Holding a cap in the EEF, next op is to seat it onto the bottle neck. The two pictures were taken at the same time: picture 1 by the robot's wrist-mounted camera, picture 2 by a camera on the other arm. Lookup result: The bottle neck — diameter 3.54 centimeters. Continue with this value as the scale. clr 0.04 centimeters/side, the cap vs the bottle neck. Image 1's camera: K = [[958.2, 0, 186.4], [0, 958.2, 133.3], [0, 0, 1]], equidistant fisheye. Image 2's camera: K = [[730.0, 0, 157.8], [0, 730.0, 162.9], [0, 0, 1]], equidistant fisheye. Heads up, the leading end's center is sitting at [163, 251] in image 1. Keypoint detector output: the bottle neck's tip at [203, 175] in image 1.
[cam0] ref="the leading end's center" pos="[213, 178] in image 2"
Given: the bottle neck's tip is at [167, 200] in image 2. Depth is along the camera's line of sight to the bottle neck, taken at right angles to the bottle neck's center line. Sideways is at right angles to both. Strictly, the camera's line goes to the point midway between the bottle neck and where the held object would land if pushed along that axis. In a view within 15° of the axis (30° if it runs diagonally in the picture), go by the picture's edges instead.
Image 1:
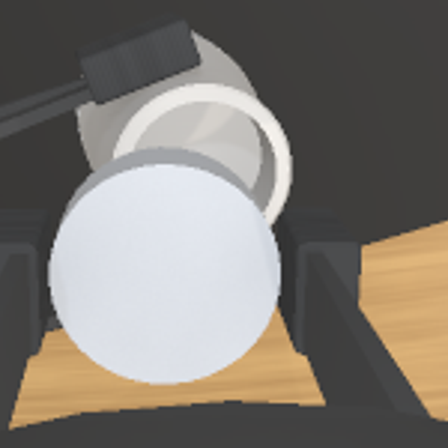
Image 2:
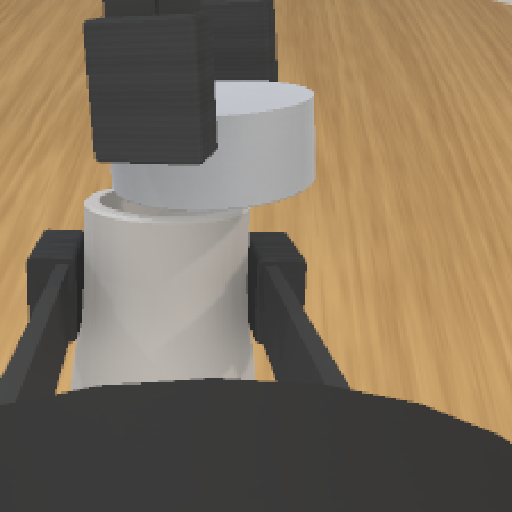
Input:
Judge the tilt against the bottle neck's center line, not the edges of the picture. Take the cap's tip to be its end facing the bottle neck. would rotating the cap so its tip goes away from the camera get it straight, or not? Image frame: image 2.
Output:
no
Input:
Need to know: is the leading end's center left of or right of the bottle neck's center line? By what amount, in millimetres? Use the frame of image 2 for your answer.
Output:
right, 9.3 mm
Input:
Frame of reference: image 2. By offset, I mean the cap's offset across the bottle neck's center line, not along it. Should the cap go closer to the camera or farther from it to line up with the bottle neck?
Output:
Farther
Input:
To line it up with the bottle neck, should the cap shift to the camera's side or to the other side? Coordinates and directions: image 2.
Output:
the other side
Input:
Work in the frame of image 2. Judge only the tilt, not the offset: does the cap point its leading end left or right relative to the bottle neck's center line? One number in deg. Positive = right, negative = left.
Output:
5
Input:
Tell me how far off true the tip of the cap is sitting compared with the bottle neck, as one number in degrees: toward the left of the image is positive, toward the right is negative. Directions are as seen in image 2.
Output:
-5°
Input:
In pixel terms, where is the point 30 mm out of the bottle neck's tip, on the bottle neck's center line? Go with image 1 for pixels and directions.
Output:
[233, 222]
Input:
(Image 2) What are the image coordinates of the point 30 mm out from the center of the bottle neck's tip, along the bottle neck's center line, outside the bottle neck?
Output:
[170, 58]
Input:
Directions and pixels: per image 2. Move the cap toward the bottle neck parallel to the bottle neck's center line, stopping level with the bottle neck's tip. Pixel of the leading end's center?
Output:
[212, 214]
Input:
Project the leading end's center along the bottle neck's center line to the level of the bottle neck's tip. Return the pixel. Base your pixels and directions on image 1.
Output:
[158, 238]
